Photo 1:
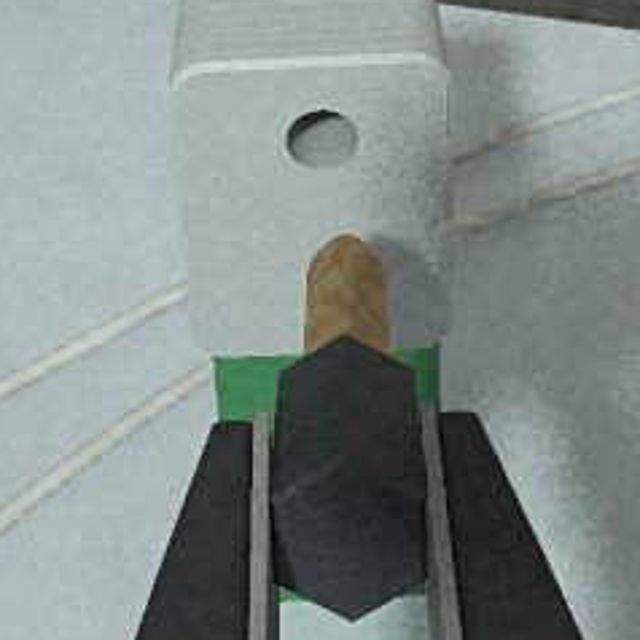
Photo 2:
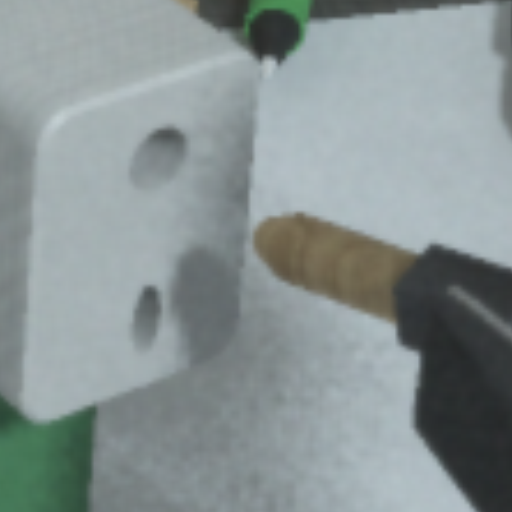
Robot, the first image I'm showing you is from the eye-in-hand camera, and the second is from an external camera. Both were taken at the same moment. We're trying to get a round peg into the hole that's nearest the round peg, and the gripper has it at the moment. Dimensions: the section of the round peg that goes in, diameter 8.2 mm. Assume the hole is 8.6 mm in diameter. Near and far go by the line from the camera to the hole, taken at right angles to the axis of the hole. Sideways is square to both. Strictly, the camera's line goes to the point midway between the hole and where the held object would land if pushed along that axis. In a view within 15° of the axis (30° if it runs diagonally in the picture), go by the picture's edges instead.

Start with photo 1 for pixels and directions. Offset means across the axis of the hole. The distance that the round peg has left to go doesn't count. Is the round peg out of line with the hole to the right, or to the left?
right
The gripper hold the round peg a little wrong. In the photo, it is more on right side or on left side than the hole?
Right side
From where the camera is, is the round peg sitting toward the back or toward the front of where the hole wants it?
back
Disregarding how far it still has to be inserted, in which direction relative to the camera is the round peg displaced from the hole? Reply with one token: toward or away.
away
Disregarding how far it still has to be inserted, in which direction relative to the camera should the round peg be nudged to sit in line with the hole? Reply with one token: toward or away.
toward
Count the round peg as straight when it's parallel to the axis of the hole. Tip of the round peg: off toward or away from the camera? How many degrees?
Away, 16°
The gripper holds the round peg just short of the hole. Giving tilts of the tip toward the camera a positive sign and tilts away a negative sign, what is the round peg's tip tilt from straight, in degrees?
-16°
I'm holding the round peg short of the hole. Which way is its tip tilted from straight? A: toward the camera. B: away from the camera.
B
